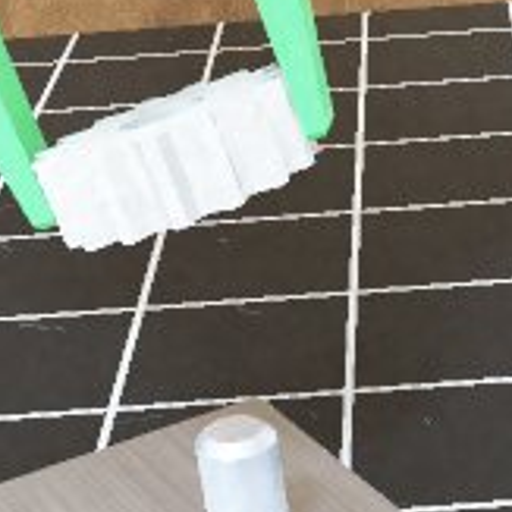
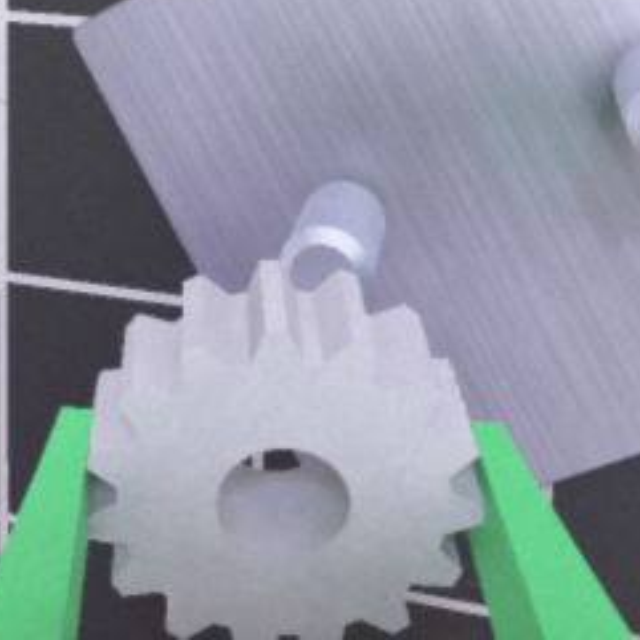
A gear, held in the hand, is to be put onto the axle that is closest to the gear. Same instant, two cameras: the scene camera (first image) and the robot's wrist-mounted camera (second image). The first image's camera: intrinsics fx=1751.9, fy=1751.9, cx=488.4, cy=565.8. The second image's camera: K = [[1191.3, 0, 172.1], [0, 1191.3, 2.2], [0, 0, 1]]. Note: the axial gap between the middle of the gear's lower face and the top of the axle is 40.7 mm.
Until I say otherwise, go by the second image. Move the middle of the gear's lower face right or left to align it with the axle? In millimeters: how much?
0.9 mm left

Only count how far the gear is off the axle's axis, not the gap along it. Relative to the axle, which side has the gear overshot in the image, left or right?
Right

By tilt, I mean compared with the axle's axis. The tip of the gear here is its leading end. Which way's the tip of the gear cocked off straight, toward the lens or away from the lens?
Toward

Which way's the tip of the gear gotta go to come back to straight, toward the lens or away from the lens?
Away

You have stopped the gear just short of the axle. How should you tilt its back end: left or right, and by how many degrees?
Left, 16°
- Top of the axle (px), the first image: [234, 428]
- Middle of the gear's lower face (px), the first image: [193, 196]
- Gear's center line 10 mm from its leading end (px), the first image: [169, 135]
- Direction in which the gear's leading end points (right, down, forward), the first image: [0.31, 0.86, 0.41]
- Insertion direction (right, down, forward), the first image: [0.06, 0.83, 0.55]
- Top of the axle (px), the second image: [322, 275]
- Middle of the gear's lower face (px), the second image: [275, 421]
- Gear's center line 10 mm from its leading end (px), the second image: [281, 482]
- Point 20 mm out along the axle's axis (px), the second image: [300, 334]
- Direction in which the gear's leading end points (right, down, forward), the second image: [0.02, -0.31, 0.95]
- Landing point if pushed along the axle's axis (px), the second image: [326, 282]
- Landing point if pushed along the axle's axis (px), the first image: [231, 426]

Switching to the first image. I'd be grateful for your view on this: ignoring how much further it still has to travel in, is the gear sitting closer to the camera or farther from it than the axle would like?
farther

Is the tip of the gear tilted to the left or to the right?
The tip is tilted to the right.

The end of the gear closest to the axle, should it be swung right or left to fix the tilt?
It should be swung left.
